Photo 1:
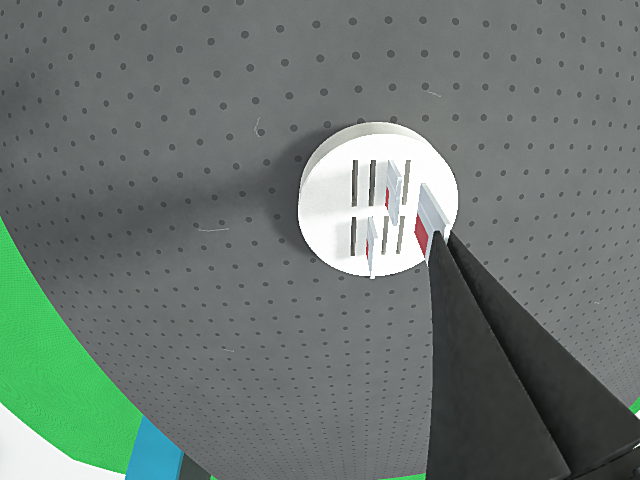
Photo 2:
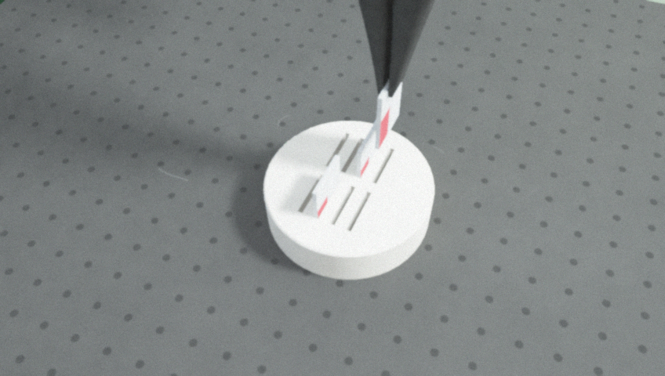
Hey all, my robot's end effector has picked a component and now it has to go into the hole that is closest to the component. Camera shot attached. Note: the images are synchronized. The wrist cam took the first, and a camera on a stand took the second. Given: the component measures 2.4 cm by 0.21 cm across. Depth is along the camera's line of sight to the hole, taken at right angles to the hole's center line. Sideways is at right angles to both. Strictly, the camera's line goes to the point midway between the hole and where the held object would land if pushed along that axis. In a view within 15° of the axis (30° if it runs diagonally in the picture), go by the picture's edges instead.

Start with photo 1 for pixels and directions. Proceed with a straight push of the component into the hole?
Yes. It's lined up and straight, so guide it straight in.
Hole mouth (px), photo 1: (406, 183)
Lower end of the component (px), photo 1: (419, 208)
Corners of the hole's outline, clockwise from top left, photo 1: (405, 159), (410, 159), (406, 205), (401, 205)
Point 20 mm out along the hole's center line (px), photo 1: (416, 203)
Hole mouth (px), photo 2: (383, 165)
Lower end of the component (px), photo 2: (386, 131)
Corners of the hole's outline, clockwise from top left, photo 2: (390, 147), (395, 149), (376, 184), (371, 182)
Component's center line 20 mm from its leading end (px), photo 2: (389, 100)
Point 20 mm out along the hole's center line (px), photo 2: (386, 138)
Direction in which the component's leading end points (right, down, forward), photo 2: [0.02, 0.60, 0.80]
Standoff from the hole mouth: 24.7 mm
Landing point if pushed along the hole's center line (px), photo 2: (383, 165)
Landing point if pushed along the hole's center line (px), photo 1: (406, 183)
